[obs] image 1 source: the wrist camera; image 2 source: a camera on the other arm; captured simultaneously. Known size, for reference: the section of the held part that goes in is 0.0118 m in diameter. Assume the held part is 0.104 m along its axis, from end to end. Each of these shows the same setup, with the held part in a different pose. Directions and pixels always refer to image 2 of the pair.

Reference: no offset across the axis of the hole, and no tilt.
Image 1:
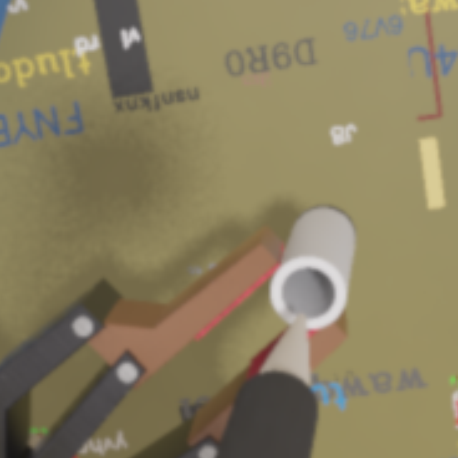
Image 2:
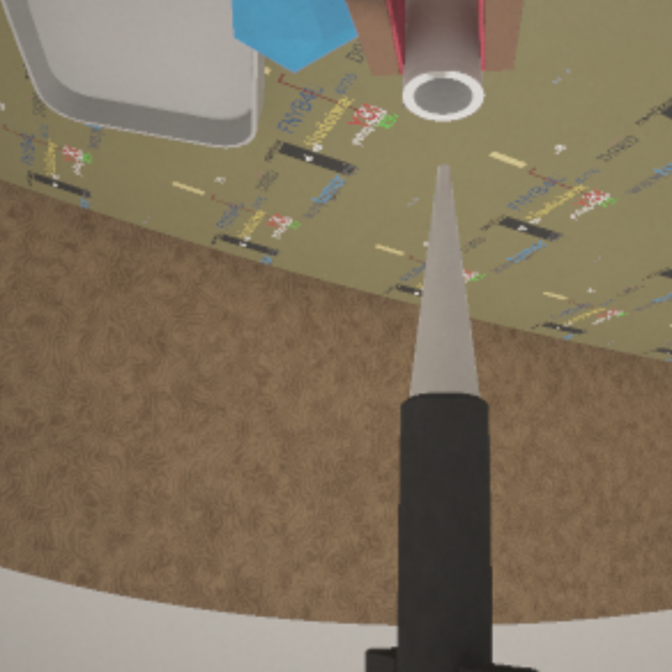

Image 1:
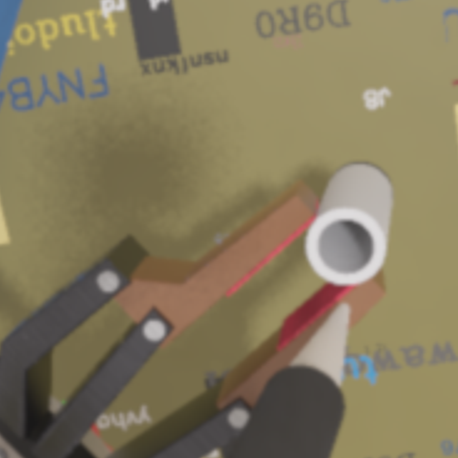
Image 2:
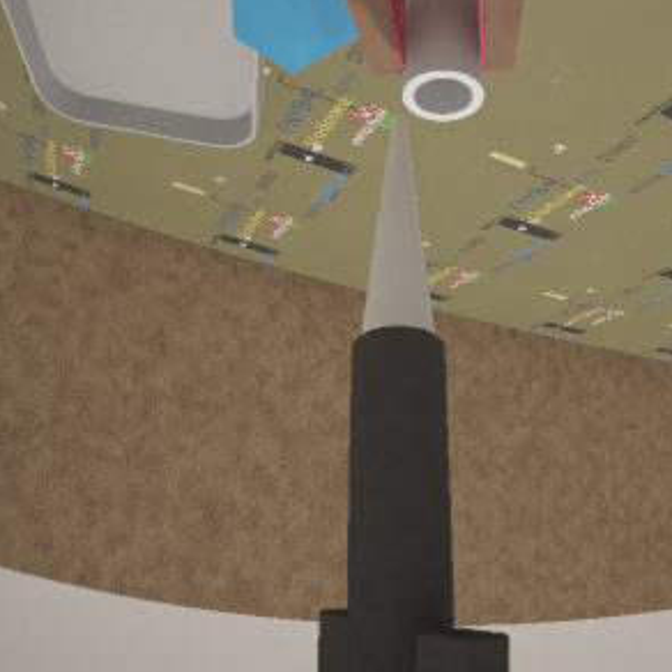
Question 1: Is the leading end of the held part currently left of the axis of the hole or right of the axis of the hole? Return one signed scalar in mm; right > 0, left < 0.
-8.8
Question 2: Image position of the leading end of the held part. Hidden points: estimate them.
[399, 118]
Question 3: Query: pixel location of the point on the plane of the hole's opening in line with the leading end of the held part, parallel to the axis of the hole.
[400, 77]

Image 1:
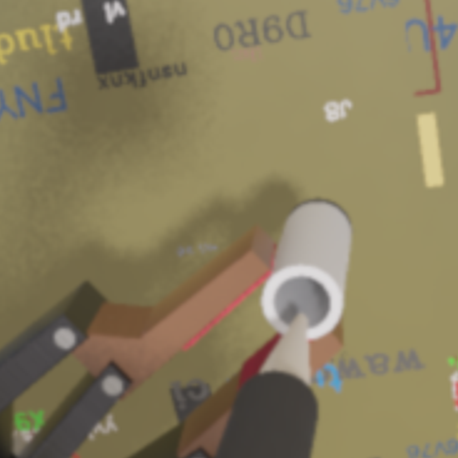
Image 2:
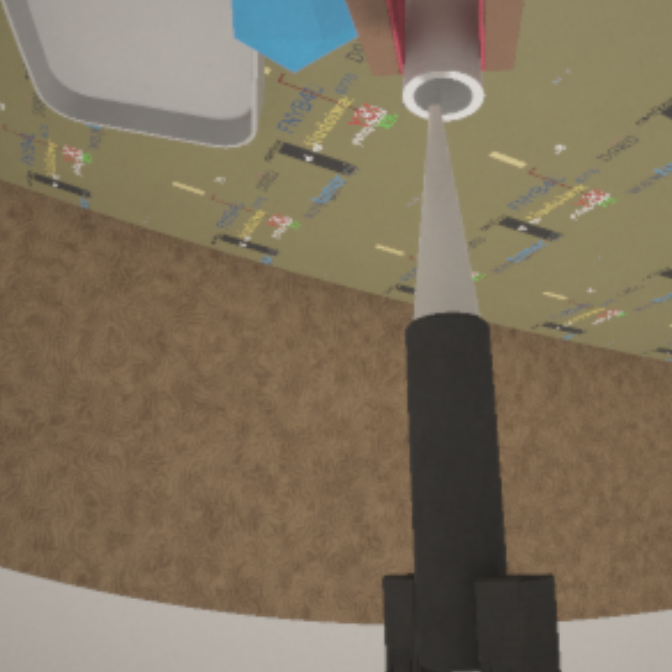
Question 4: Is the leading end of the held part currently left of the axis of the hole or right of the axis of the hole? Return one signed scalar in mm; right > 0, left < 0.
-1.7
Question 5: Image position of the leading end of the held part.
[434, 107]
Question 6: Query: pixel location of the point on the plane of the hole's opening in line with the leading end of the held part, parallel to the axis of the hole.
[434, 93]

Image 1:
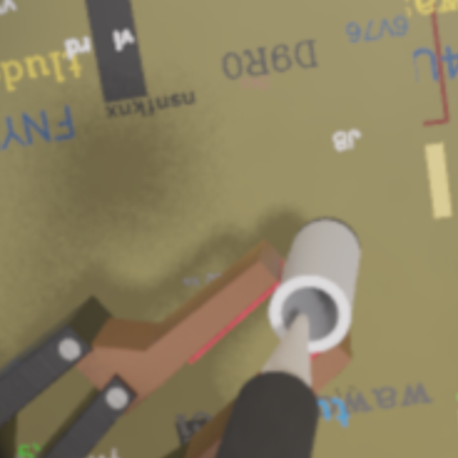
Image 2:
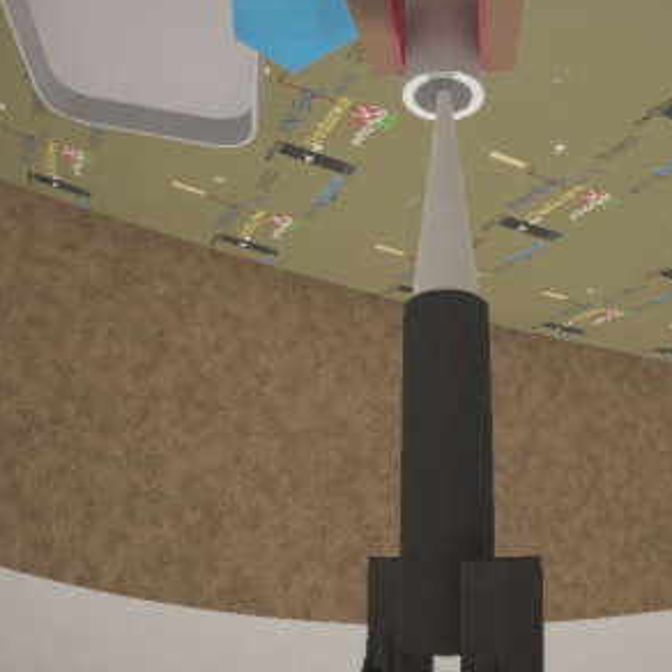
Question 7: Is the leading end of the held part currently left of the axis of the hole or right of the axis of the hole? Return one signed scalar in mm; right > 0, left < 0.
0.2
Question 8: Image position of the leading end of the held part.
[444, 93]
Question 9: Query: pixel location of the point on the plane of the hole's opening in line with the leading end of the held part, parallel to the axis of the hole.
[444, 91]
